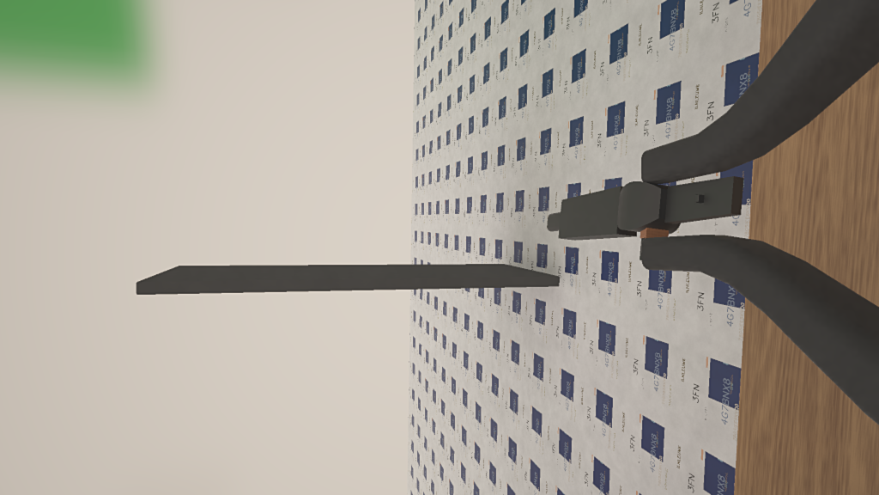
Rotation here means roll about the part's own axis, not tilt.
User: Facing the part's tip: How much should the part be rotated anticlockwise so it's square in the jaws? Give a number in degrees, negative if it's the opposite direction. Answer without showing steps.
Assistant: -5.9
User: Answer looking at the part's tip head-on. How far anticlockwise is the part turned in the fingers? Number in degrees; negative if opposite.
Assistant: +5.9
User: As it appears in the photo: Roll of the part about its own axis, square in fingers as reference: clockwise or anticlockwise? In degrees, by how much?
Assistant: 5.9° clockwise
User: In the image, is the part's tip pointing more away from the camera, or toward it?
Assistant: Away
